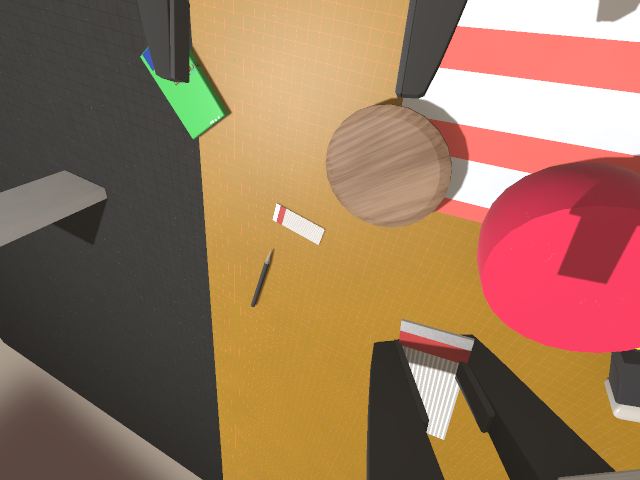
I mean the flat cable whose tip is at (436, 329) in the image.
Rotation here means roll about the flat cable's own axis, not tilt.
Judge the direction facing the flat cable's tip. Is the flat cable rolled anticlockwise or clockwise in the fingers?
clockwise
